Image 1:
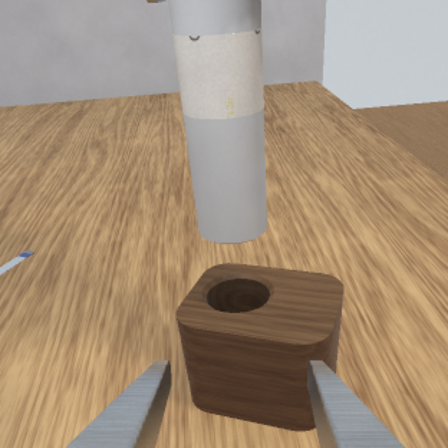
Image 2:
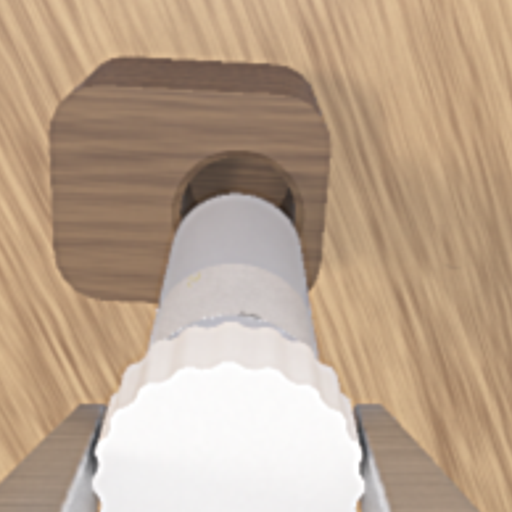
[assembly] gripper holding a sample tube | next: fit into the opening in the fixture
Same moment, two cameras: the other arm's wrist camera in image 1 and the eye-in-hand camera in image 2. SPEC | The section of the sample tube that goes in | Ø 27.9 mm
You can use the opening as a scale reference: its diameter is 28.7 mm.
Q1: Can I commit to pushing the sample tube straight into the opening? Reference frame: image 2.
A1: Yes. It's lined up and straight, so push it straight in.
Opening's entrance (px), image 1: (237, 291)
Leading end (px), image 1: (232, 229)
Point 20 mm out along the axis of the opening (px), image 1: (234, 251)
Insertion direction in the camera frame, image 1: [0.05, 0.77, 0.63]
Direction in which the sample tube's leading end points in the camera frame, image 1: [0.05, 0.77, 0.63]
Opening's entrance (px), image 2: (237, 216)
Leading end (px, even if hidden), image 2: (236, 256)
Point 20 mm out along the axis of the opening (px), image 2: (237, 242)
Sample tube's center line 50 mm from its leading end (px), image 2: (233, 353)
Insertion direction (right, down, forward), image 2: [0.00, -0.43, 0.90]
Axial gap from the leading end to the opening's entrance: 29.9 mm
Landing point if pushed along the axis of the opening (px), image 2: (237, 216)
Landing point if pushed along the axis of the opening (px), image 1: (237, 291)

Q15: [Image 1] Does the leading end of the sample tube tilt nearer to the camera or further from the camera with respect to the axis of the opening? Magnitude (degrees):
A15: 0°
